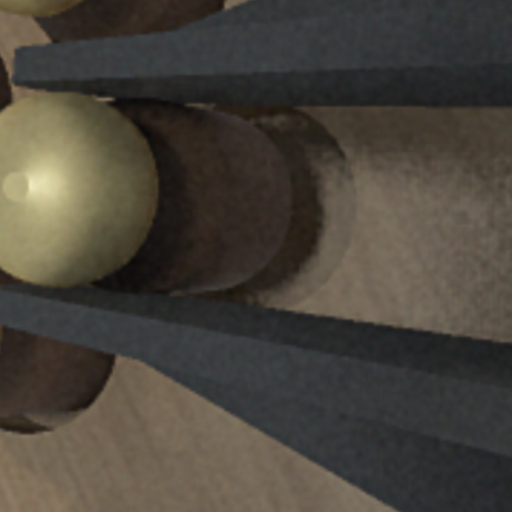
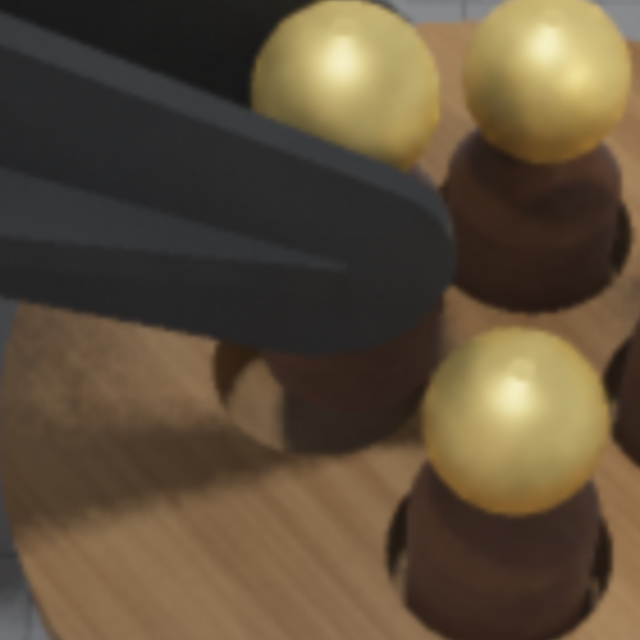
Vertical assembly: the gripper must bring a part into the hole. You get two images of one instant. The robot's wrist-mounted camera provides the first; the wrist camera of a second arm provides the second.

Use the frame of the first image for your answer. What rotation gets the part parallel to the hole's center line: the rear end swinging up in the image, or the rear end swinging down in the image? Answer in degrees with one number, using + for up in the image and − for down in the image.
3
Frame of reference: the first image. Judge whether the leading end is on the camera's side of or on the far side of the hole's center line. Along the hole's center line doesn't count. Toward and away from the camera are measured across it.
far side
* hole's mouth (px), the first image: x=246, y=207
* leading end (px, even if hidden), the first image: x=206, y=201
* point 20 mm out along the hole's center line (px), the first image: x=157, y=187
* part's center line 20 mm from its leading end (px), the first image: x=108, y=193
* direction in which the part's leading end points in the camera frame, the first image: [0.53, 0.00, 0.85]
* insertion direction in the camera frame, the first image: [0.52, 0.05, 0.85]
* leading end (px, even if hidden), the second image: x=350, y=343
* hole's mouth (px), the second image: x=321, y=364
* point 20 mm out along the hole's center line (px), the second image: x=315, y=215
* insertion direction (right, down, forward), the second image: [-0.03, 0.47, 0.88]
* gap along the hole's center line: 3.0 mm
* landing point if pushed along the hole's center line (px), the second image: x=351, y=363
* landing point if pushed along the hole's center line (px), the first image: x=218, y=204
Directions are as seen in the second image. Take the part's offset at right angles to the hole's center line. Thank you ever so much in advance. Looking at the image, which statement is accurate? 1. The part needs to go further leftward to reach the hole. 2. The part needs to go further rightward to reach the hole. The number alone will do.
1
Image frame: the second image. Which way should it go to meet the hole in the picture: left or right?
Left
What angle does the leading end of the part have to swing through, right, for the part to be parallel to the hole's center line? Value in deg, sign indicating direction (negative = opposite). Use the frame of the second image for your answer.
0
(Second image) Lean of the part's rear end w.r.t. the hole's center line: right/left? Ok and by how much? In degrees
0 deg
